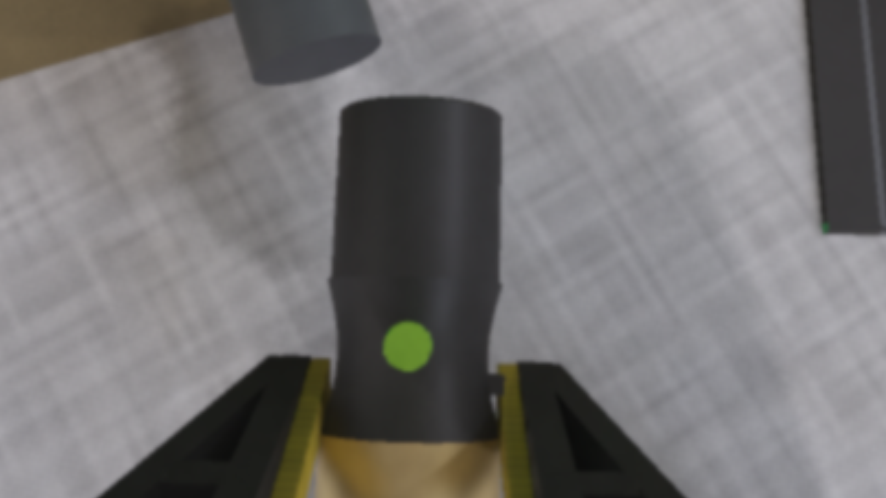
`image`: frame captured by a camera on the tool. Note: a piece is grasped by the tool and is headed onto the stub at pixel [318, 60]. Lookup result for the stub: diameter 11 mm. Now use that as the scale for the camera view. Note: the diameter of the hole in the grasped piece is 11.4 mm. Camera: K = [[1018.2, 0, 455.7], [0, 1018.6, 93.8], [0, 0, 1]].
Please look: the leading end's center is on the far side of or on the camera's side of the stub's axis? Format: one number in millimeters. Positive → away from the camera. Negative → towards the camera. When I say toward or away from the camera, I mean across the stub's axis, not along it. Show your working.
Leading end at (421, 113), stub at (318, 60)
Gap along the axis ≈ 3.8 mm
Pushed straight on, it lands at (409, 76)
Its miss has a component of 42.5 px away from the camera
Scale that way ≈ 2.79 px/mm
Offset = 42.5 / 2.79 = 15.2 mm
Final answer: 15.2
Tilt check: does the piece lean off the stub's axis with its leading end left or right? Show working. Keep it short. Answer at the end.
Leading end at (421, 113)
30 mm back along its center line: (409, 440)
If it were straight, that would be at (523, 422)
The difference has a component of 113.7 px left
At about 11.15 px/mm, that's 113.7 / 11.15 = 10.2 mm
Its back end leans asin(10.2 / 30) = 20° that way, so its leading end points right
Final answer: Right
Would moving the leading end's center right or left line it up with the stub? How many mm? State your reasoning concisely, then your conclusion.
Leading end at (421, 113), stub at (318, 60)
Gap along the axis ≈ 3.8 mm
Pushed straight on, it lands at (409, 76)
Its miss has a component of 81.5 px right
Scale that way ≈ 11.19 px/mm
Offset = 81.5 / 11.19 = 7.3 mm
Final answer: Left, 7.3 mm
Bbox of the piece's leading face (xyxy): [339, 94, 502, 129]
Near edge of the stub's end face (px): (309, 43)
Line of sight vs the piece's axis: 78°
